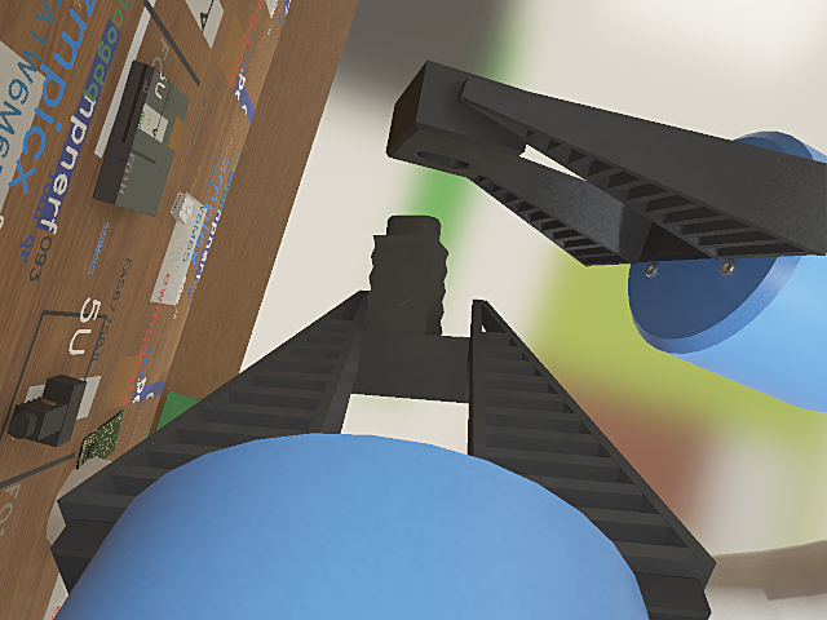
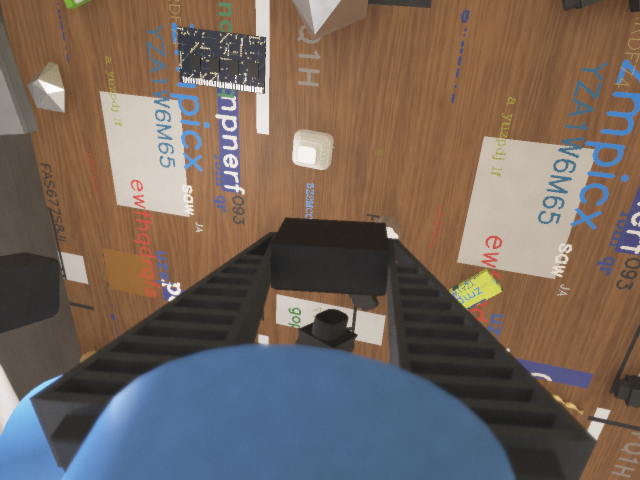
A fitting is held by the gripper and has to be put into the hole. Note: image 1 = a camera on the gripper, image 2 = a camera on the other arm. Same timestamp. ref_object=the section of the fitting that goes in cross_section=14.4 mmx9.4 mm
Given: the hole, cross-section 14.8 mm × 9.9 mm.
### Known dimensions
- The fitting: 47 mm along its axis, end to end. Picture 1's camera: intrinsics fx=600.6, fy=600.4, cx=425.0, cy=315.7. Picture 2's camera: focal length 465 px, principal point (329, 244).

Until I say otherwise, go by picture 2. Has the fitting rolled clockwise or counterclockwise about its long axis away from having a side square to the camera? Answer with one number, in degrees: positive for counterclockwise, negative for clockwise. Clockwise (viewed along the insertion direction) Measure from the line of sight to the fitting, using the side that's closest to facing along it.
+29
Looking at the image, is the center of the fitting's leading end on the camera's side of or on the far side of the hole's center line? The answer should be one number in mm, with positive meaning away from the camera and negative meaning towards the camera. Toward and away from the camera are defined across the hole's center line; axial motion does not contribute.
+6
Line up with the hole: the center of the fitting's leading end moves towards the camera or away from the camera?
Towards
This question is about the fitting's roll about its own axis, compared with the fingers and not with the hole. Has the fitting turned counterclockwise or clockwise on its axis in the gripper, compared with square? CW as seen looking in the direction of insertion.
Counterclockwise
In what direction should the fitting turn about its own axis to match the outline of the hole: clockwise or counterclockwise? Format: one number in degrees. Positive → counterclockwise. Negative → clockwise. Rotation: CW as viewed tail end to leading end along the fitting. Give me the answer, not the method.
-32
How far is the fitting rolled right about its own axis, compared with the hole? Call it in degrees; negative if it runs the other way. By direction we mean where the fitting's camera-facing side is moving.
-32
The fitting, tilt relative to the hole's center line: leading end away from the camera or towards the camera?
Away
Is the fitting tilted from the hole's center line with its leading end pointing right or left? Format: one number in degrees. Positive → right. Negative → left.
+10
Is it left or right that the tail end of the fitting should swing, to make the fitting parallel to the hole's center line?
Right
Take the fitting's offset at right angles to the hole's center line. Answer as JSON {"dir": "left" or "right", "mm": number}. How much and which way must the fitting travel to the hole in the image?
{"dir": "right", "mm": 4}
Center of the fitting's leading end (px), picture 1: (414, 220)
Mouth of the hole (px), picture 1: (442, 160)
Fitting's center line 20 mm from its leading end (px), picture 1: (407, 293)
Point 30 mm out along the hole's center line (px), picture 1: (421, 266)
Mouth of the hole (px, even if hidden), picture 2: (346, 277)
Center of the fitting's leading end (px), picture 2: (332, 316)
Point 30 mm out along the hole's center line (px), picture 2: (342, 352)
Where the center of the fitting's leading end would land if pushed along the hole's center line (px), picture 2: (334, 270)
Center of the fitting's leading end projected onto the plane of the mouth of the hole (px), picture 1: (427, 152)
